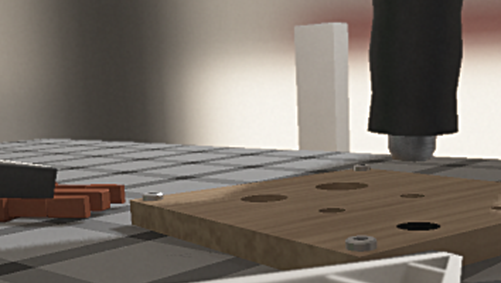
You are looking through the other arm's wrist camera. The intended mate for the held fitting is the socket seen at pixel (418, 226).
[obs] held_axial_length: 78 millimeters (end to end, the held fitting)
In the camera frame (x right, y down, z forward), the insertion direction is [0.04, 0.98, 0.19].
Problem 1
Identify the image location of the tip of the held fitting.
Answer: (411, 158)
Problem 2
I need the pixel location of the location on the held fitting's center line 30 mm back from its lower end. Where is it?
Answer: (416, 13)
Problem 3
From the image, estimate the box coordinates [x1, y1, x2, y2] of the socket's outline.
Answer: [396, 221, 441, 230]
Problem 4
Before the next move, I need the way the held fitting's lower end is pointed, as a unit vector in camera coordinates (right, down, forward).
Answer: [0.00, 0.97, 0.23]
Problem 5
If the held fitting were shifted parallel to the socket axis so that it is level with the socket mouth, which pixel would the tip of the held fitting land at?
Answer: (411, 240)
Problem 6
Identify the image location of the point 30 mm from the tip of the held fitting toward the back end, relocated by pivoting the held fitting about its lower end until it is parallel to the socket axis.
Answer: (410, 14)
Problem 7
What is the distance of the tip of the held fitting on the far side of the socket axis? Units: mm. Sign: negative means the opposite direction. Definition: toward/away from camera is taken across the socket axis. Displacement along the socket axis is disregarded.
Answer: -15.7
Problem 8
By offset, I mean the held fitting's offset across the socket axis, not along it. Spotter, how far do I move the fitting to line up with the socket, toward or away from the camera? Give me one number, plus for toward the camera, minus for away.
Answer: -15.7 mm
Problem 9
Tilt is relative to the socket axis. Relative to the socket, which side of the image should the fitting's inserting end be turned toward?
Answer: Right
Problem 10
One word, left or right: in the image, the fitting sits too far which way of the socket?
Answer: left
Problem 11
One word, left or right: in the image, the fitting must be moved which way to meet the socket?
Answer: right
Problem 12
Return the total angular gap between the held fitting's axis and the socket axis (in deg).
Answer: 3°
